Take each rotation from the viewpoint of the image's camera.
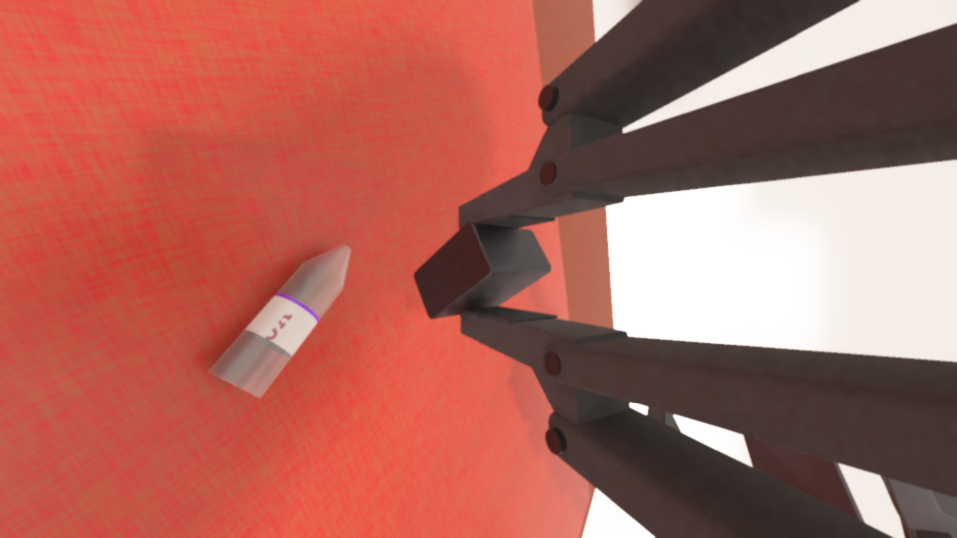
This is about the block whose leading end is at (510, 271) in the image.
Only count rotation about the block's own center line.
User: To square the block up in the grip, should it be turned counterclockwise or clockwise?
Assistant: clockwise

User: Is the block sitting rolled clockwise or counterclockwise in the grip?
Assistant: counterclockwise
